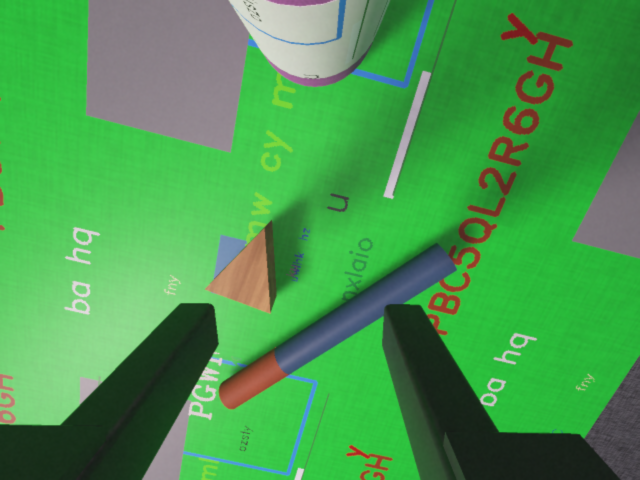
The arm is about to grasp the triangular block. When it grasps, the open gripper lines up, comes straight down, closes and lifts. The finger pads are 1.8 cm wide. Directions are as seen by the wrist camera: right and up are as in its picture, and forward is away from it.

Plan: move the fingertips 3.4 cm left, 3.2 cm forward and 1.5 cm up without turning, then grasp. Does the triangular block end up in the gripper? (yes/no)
yes

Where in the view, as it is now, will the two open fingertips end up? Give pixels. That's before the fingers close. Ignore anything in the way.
(168, 272) and (294, 273)

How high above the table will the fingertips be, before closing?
1.4 cm

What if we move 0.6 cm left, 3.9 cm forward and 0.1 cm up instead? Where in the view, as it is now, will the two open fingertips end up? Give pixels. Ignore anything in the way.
(231, 300) and (352, 301)

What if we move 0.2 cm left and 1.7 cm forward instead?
(227, 312) and (369, 313)

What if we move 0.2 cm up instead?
(218, 317) and (382, 318)
